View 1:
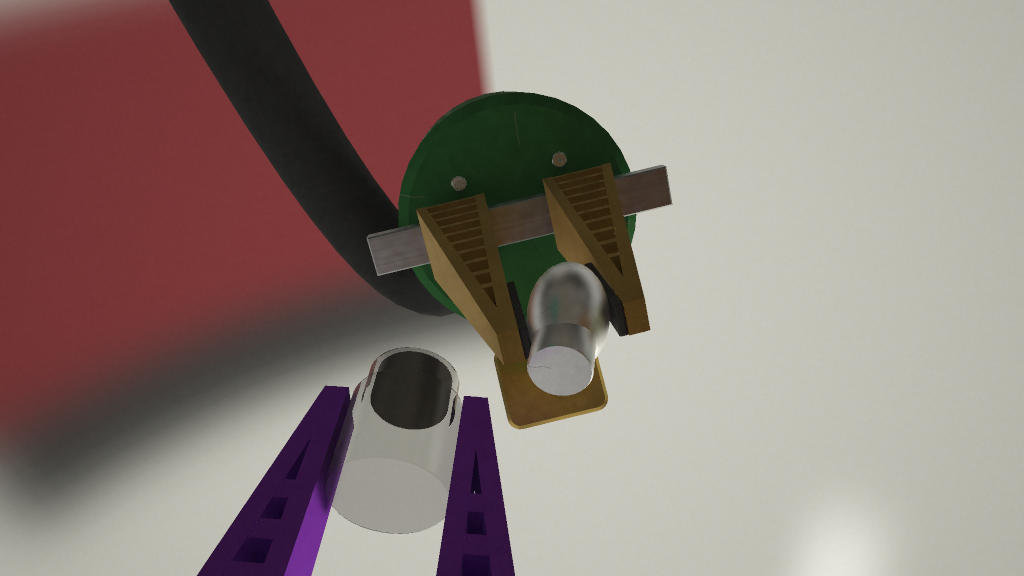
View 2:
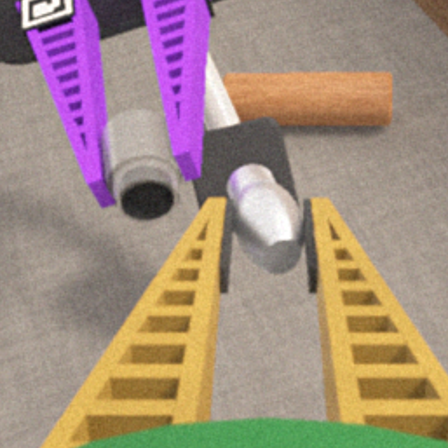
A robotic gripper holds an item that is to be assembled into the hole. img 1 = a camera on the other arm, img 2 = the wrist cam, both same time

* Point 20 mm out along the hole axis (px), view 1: [431, 304]
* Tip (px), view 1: [559, 371]
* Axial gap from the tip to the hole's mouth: 0.8 mm
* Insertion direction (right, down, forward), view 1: [-0.05, 0.62, -0.79]
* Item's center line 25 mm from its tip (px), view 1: [572, 290]
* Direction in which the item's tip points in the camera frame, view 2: [-0.28, -0.64, 0.72]
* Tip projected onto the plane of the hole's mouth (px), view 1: [559, 374]
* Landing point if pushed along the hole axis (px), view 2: [248, 180]
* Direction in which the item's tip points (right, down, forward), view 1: [-0.15, 0.54, -0.83]
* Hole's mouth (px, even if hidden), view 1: [414, 378]
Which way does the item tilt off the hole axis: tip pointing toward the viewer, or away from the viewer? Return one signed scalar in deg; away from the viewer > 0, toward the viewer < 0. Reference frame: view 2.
5
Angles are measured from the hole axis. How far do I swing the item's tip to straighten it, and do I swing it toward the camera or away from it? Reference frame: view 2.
5°, toward the camera
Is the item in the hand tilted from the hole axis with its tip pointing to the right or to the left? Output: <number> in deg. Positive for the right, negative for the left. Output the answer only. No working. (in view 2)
-5
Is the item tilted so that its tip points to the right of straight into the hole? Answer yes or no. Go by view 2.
no
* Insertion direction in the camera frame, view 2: [-0.21, -0.73, 0.66]
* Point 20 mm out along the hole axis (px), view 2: [157, 264]
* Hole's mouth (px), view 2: [147, 201]
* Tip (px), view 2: [249, 182]
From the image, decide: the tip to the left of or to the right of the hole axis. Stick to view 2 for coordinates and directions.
Right
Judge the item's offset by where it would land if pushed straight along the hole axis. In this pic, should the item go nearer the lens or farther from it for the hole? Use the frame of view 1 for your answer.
Farther
